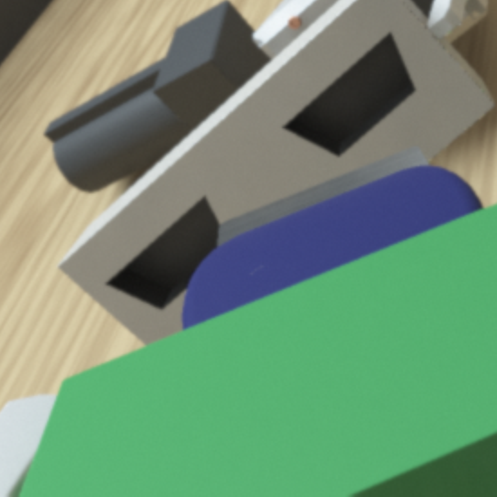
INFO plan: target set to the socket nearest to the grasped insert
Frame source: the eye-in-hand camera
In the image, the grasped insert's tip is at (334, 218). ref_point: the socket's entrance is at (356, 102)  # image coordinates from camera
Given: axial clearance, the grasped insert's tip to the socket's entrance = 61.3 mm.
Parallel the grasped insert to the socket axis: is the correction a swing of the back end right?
no

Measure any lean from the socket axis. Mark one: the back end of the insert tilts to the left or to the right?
right

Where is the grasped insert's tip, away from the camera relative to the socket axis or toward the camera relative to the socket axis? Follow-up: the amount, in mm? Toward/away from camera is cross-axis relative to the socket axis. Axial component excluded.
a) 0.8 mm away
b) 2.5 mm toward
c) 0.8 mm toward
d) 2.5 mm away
d

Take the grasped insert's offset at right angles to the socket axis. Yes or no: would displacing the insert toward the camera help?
Yes

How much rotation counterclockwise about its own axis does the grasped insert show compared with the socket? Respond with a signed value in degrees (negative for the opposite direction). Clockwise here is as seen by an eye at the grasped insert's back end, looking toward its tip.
-22.4
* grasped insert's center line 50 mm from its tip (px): (380, 412)
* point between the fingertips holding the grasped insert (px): (394, 402)
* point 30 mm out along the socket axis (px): (354, 143)
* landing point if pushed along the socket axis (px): (344, 111)
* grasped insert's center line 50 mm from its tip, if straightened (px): (314, 416)
